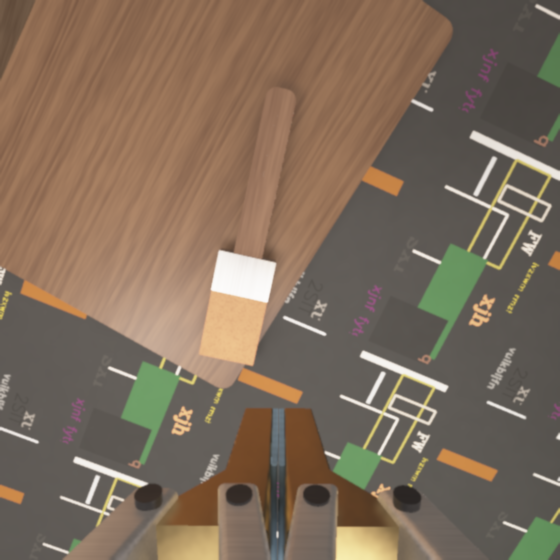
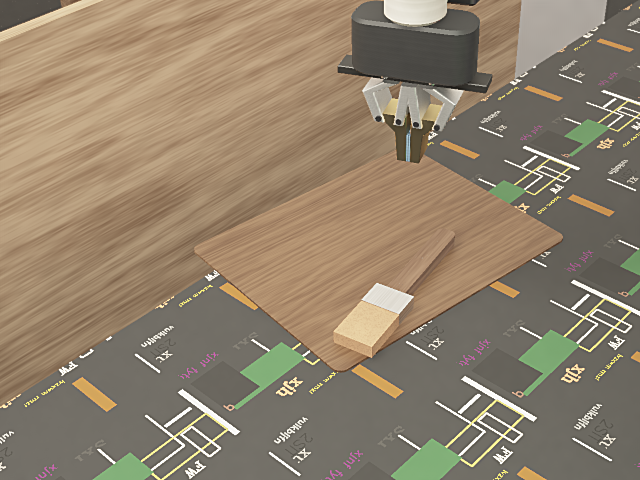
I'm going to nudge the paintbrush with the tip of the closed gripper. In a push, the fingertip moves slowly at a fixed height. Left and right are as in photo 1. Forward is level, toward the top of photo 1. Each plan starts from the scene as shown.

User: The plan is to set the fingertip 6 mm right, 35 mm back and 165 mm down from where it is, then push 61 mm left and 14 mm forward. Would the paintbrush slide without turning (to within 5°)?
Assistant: No.

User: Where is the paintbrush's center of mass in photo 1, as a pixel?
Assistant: (249, 252)

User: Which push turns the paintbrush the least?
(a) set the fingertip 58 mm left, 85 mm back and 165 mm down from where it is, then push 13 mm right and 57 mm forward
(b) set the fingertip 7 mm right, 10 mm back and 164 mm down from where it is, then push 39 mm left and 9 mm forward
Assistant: (a)

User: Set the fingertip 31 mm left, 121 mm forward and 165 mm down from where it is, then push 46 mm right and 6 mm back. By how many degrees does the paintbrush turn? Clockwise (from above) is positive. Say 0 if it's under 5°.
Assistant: 17

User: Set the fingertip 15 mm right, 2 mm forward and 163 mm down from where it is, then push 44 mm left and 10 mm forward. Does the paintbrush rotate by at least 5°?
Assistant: Yes

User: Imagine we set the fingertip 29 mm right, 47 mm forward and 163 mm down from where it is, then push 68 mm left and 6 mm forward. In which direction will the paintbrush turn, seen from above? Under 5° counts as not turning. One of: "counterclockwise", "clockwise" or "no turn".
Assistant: counterclockwise

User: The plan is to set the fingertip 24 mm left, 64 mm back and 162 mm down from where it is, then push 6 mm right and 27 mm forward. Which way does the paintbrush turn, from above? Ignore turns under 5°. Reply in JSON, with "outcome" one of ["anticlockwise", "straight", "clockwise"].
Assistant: {"outcome": "straight"}

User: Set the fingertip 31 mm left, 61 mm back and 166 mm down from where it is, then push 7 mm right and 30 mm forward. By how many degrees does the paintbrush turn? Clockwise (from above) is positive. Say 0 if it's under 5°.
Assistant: 0
